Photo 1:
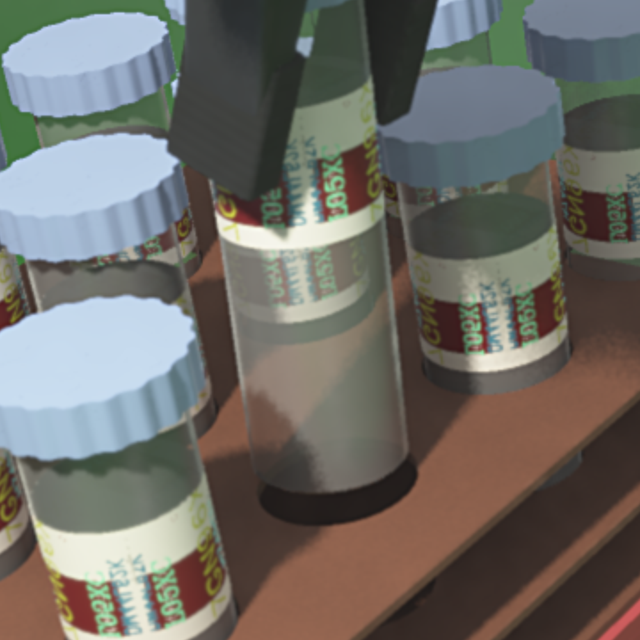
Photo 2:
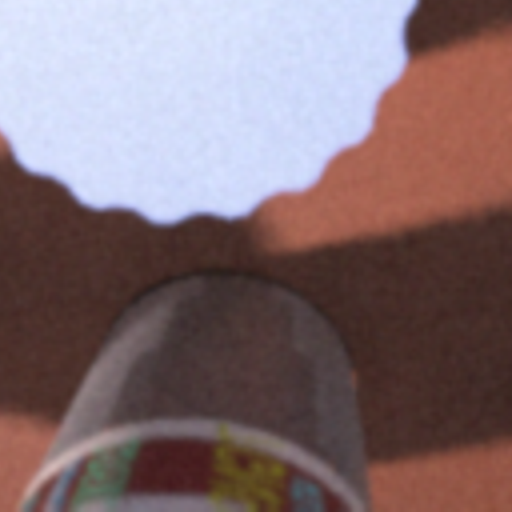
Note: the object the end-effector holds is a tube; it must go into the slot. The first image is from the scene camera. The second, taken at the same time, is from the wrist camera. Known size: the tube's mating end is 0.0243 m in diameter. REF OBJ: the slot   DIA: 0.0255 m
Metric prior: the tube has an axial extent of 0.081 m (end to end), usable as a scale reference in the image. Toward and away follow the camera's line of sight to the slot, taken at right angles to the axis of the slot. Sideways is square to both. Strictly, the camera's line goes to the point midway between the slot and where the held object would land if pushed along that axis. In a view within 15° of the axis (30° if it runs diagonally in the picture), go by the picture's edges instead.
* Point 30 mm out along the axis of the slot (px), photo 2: [173, 502]
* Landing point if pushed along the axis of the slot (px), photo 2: [229, 375]

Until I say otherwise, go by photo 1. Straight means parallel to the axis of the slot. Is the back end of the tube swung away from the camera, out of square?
Yes

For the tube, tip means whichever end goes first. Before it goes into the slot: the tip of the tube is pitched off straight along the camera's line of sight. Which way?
Toward the lens
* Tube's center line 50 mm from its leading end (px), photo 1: [293, 151]
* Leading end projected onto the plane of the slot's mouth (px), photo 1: [333, 478]
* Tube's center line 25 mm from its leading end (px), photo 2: [208, 487]
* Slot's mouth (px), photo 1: [337, 480]
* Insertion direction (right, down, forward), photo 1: [0.15, 0.83, 0.54]

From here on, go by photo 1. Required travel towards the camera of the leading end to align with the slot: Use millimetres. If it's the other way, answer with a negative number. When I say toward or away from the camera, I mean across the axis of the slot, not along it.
1

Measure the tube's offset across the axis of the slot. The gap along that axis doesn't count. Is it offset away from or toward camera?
Away
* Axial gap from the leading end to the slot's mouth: 3 mm
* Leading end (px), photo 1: [330, 459]
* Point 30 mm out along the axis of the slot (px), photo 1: [305, 310]
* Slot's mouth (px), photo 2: [225, 384]
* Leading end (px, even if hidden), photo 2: [224, 386]
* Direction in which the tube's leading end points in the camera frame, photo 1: [0.10, 0.86, 0.49]
